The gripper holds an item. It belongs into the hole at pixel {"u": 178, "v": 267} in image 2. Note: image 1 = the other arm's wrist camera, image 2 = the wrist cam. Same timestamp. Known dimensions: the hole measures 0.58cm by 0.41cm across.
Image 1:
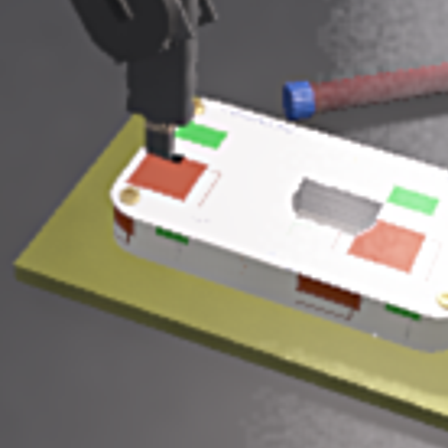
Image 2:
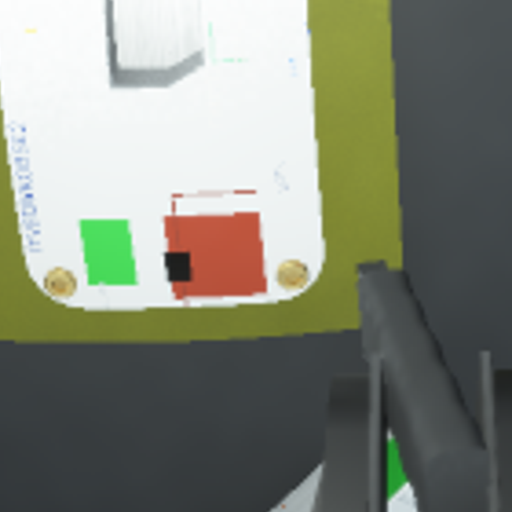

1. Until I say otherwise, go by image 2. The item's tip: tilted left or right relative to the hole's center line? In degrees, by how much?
0°
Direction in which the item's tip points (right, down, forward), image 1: [-0.08, 0.71, 0.70]
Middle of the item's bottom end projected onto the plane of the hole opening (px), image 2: (345, 204)
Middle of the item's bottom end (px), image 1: (160, 151)
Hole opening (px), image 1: (172, 156)
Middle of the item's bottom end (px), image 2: (371, 277)
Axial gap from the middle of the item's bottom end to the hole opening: 26 mm
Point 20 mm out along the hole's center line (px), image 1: (173, 91)
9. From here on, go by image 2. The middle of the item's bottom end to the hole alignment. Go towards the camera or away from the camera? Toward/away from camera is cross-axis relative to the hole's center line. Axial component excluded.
Away
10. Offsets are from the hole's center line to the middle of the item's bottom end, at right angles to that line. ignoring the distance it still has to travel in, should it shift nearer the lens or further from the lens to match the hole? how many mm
further from the lens, 9 mm
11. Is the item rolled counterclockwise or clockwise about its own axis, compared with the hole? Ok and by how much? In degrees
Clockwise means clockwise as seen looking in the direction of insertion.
Hard to tell from this view: somewhere between 8° clockwise and 22° counterclockwise. I'd look again from closer, or from another side.
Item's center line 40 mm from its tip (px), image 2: (438, 448)
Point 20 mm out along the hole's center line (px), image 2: (174, 328)
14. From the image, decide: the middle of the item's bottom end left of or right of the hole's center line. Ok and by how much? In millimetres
Right, 29 mm
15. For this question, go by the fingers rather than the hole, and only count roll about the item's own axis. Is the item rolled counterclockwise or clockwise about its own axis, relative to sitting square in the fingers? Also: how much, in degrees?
Can't tell exactly from this view: probably between 11° clockwise and 19° counterclockwise. A closer look or another angle would help.
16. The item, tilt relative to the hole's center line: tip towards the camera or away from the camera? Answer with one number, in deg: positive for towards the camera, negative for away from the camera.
0
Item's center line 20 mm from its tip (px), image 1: (161, 76)
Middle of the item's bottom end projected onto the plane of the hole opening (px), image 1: (159, 239)
